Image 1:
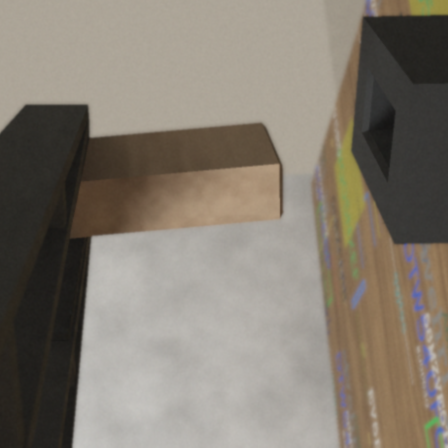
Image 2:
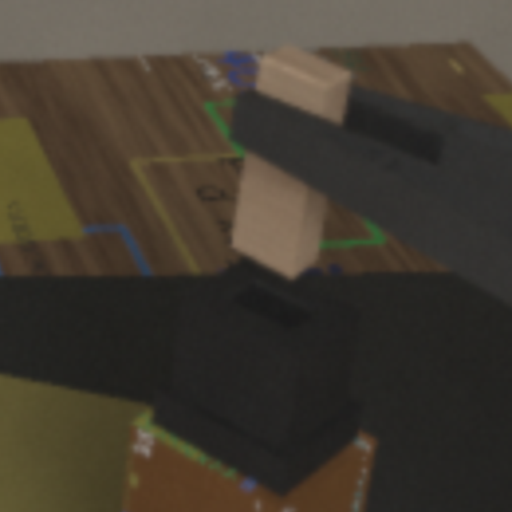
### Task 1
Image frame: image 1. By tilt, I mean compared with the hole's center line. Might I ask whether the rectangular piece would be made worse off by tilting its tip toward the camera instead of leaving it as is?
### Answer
No
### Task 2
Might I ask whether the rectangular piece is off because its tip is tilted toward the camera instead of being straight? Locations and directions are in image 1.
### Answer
No
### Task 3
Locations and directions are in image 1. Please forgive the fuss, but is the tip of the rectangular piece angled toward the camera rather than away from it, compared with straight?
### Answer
No
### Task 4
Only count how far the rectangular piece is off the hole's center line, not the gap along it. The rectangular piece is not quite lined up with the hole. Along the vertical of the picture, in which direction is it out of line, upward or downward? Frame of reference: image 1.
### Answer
Downward
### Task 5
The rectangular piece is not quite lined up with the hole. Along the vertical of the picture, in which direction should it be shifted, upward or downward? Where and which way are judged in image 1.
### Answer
Upward
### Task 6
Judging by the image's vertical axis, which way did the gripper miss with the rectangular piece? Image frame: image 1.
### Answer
Down
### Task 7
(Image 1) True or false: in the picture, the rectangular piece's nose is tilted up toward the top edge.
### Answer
True
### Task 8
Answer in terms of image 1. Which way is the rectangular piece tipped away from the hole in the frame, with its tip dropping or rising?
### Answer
rising
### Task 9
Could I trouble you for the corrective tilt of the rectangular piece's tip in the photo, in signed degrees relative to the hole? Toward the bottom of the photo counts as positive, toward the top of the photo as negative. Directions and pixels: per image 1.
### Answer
+4°
